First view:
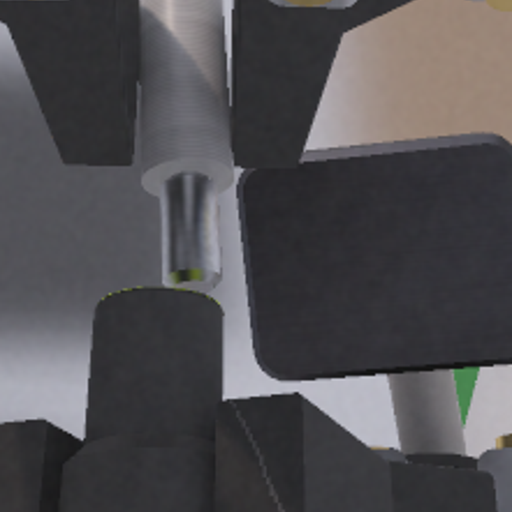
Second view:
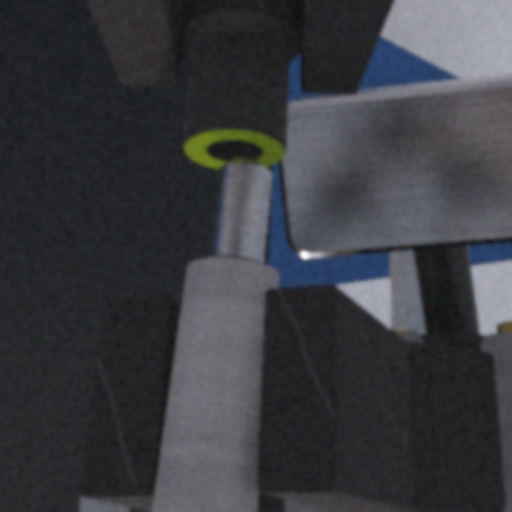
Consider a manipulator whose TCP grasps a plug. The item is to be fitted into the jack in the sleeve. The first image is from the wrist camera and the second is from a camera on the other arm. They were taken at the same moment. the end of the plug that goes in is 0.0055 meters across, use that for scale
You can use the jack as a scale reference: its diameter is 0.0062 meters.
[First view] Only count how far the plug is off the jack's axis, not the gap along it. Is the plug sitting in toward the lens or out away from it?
out

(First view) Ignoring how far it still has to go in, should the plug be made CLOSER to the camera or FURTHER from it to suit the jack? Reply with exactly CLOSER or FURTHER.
CLOSER

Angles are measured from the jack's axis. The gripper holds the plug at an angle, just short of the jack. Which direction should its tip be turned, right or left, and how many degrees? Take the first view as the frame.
Left, 4 degrees

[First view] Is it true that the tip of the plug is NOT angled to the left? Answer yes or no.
yes

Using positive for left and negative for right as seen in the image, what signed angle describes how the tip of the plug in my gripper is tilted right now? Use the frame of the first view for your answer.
-4°

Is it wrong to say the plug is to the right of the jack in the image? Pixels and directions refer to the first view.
No

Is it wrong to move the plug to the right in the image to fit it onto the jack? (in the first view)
Yes

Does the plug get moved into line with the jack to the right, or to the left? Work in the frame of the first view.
left
